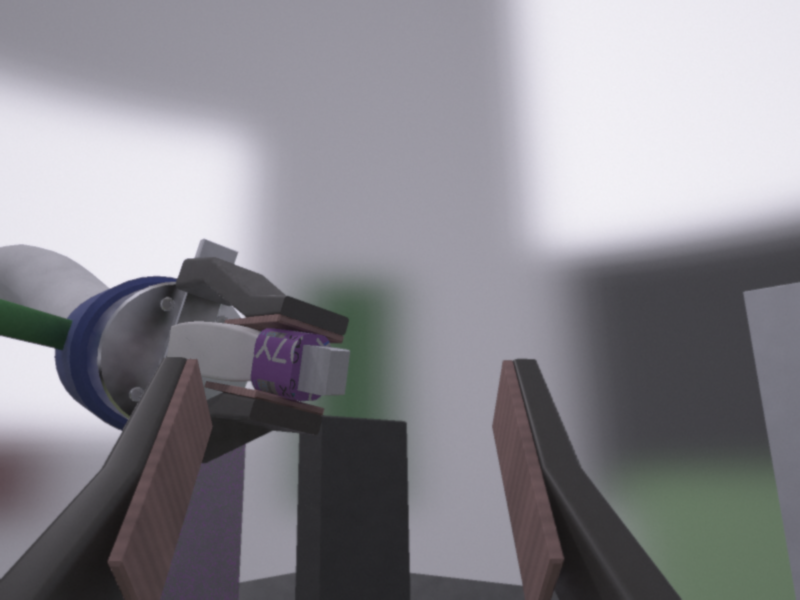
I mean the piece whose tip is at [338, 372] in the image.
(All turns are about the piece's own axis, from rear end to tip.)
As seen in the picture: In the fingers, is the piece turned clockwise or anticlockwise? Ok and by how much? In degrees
Anticlockwise, 12.3 deg
